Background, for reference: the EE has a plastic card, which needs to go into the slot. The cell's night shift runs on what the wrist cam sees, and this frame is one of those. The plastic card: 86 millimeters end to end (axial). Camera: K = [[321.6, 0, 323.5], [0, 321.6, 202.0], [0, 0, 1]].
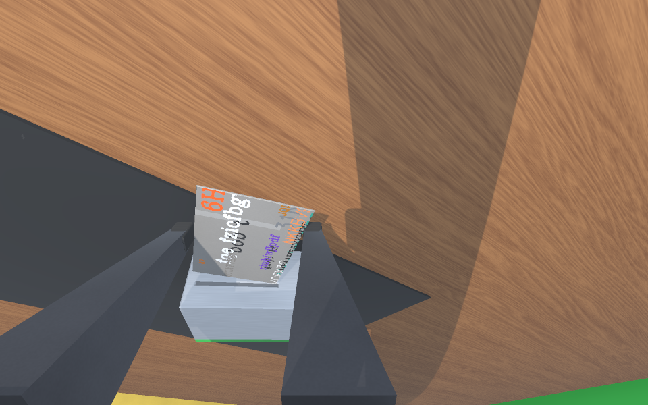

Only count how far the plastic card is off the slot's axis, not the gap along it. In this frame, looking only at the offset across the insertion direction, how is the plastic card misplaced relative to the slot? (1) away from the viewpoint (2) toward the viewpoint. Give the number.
2

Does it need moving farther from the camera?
Yes.

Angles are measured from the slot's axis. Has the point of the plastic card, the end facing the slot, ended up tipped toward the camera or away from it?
Away from it

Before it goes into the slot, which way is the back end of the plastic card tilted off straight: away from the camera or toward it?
The back end is tilted 6° toward the camera.

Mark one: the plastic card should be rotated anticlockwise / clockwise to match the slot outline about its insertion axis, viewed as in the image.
anticlockwise

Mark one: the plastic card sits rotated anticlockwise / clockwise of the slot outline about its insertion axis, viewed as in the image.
clockwise

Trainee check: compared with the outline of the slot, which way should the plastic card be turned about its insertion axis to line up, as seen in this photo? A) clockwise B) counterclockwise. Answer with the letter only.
B

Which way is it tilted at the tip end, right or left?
left

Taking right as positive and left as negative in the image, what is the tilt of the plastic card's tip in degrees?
-10°
